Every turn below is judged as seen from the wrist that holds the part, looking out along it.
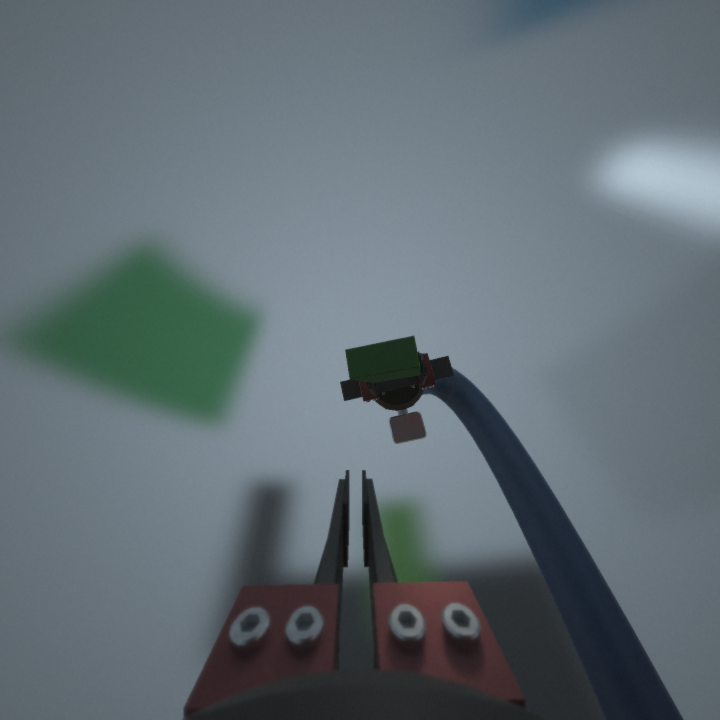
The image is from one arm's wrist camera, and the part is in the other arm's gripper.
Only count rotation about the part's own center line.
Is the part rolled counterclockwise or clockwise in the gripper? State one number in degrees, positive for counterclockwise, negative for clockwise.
4
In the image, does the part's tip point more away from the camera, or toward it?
toward
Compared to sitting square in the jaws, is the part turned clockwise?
no
